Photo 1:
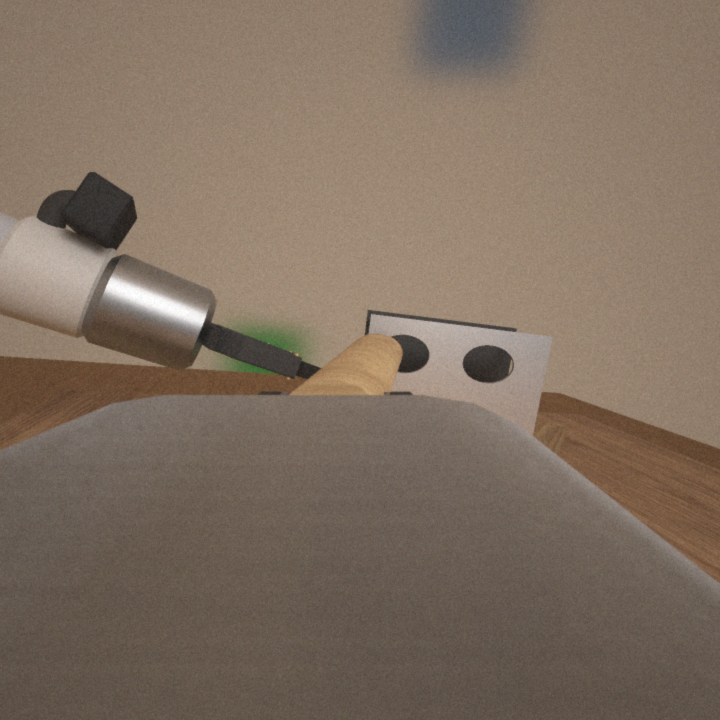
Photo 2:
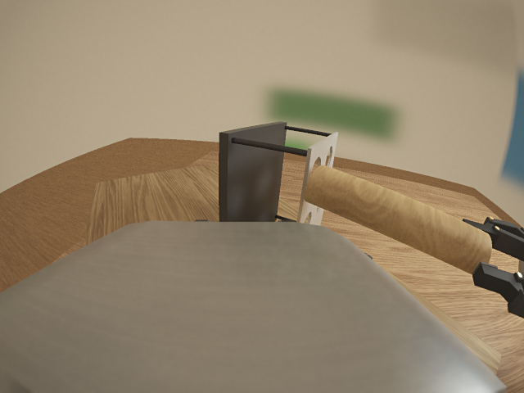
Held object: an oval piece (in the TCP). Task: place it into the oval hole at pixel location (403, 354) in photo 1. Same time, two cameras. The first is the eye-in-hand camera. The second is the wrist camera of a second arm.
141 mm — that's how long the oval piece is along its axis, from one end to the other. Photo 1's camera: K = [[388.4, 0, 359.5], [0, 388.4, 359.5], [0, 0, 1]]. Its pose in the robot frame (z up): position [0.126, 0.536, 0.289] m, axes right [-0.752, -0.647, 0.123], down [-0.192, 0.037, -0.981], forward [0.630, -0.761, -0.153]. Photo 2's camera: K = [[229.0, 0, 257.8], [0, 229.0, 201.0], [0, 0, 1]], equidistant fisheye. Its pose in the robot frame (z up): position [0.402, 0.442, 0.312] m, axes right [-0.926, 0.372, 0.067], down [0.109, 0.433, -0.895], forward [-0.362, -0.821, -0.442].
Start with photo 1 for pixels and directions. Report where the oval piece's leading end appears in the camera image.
(376, 353)
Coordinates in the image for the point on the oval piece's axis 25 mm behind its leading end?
(371, 359)
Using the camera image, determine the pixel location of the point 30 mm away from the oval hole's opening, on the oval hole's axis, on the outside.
(408, 360)
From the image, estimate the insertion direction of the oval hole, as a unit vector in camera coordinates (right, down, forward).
[0.00, -0.15, 0.99]
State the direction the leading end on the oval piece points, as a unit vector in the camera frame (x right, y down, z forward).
[0.16, -0.19, 0.97]
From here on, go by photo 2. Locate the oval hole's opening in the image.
(315, 173)
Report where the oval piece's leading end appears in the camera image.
(315, 183)
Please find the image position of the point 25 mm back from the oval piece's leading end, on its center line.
(345, 194)
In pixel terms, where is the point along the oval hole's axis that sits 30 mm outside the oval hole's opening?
(349, 181)
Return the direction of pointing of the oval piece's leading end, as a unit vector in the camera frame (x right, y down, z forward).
[-0.80, -0.36, 0.48]
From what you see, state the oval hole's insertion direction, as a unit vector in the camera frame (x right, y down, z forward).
[-0.89, -0.26, 0.39]
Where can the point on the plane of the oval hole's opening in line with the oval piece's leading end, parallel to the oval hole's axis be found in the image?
(308, 181)
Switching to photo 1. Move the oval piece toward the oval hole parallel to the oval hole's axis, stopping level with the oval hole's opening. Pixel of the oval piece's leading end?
(375, 352)
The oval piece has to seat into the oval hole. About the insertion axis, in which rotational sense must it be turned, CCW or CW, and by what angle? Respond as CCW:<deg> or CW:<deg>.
CW:7
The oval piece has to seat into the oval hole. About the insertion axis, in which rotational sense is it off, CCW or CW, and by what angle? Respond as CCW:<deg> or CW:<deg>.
CCW:7
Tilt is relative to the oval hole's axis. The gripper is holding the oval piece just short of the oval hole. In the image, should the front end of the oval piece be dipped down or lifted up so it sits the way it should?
down
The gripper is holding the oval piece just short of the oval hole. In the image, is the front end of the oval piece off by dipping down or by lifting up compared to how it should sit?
up
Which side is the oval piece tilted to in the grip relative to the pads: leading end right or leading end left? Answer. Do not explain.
right
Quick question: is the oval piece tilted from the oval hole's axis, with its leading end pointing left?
no
